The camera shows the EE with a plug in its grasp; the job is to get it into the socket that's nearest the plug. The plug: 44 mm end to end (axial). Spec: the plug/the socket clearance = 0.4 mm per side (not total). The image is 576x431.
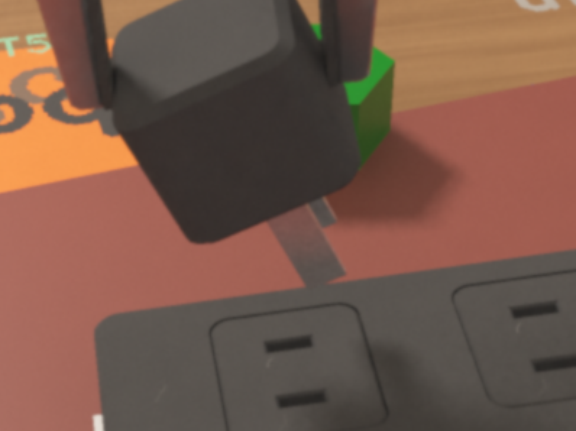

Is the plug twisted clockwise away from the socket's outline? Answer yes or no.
Yes

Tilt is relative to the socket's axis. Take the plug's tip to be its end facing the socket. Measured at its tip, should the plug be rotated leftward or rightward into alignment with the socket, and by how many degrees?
Leftward, 21°

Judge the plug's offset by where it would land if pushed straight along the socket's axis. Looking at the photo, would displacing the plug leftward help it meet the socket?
Yes

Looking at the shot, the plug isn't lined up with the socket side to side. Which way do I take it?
Left

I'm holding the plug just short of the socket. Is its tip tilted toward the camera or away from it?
Away from the camera.

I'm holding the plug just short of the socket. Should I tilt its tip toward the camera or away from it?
Toward the camera.

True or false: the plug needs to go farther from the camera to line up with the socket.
False

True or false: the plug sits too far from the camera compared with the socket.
True

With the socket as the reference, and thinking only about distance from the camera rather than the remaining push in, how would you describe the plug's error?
Further from the camera than the target
